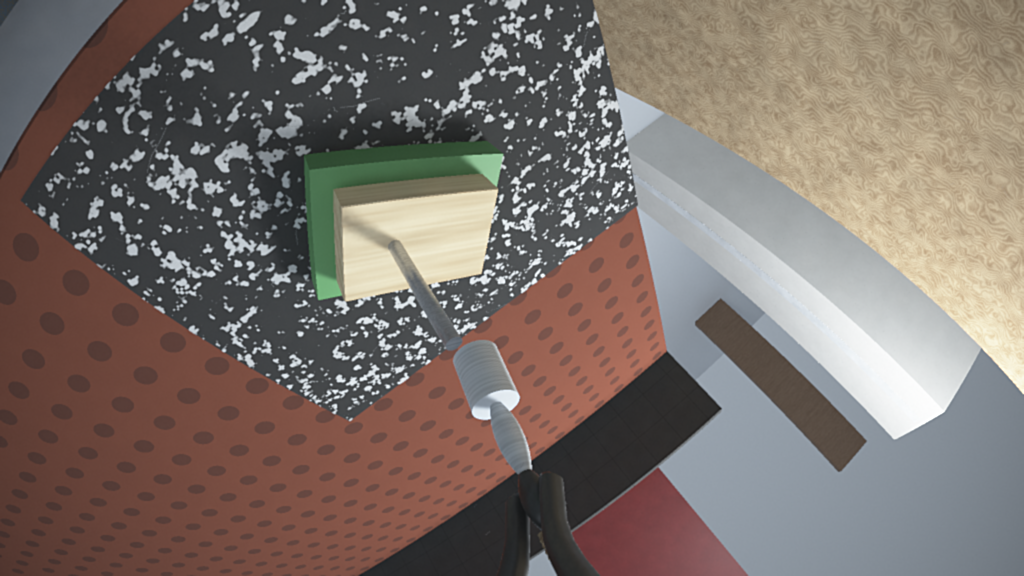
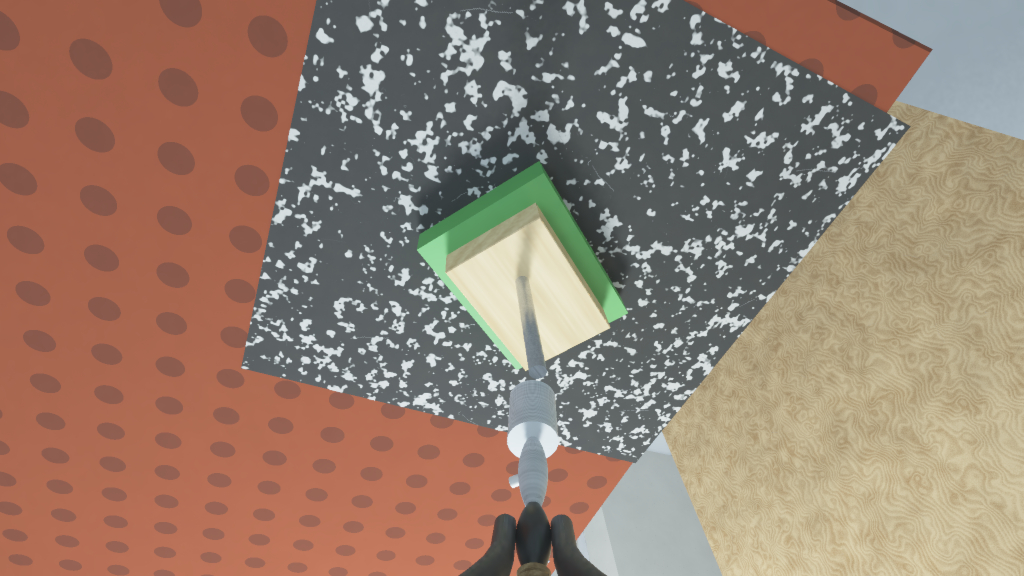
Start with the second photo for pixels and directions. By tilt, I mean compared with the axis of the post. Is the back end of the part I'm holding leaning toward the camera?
Yes.
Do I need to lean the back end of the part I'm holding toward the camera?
No.
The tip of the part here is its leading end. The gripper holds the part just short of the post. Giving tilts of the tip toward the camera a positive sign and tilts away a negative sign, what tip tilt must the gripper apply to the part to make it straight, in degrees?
+8.0°
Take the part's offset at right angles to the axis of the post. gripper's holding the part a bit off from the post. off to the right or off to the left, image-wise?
to the left
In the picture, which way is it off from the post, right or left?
left
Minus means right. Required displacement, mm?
-4 mm
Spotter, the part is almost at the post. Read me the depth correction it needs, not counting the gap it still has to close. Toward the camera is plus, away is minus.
+12 mm
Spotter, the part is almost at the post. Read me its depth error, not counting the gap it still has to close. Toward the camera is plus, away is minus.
-12 mm
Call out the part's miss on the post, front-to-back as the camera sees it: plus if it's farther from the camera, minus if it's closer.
+12 mm
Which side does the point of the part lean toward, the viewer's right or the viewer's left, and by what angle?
The viewer's right, 5.0°
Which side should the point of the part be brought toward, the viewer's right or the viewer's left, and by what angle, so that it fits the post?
The viewer's left, 5.0°
